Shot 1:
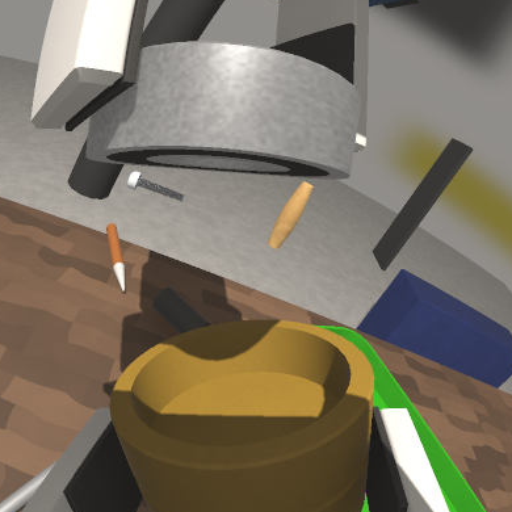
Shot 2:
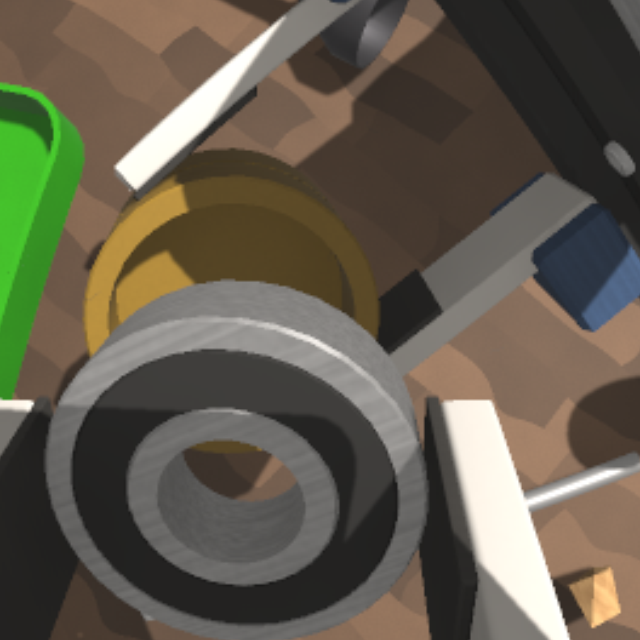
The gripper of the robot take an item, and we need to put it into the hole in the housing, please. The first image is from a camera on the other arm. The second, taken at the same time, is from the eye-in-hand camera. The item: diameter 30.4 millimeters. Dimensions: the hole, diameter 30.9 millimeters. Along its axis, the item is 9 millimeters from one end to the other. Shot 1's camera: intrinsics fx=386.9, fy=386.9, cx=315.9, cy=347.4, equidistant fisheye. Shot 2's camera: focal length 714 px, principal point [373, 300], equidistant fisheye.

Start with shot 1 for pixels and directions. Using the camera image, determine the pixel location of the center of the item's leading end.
[218, 163]
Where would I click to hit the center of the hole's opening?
[238, 371]
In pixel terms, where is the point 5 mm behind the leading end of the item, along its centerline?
[223, 122]
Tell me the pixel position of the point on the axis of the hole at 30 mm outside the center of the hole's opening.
[217, 143]
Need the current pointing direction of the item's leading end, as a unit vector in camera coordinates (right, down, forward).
[-0.13, 0.93, 0.36]
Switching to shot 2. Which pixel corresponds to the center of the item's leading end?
[244, 446]
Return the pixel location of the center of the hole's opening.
[232, 326]
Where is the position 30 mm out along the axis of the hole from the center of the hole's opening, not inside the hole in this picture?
[246, 461]
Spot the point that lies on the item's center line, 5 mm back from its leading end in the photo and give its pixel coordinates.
[237, 476]
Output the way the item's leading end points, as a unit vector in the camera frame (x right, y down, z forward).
[-0.04, -0.30, 0.95]
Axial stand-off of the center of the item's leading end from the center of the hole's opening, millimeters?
28 mm
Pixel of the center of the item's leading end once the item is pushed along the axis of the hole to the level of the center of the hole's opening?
[232, 327]
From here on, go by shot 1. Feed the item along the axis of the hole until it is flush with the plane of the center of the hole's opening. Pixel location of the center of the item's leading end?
[238, 371]
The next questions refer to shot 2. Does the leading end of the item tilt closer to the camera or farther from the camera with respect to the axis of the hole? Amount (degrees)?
Farther, 3 degrees
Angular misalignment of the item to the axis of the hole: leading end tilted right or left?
Right
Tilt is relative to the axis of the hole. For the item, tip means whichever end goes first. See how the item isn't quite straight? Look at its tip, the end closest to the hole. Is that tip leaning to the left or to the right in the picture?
Right
